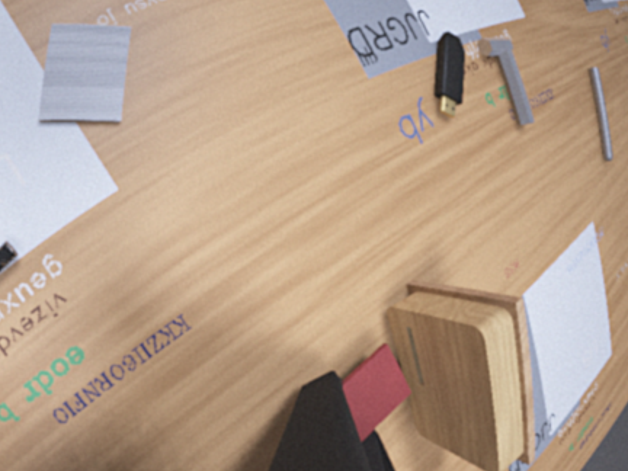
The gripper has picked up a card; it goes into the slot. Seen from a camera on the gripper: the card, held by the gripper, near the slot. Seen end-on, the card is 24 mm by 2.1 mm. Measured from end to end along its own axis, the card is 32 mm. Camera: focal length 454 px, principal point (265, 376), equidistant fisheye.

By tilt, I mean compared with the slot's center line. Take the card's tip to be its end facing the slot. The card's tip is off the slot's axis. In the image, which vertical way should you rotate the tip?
Down
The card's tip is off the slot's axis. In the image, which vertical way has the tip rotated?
Up
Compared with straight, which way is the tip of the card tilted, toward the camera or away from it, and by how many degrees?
Toward the camera, 7°
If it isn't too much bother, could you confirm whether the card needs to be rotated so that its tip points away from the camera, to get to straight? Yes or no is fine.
Yes
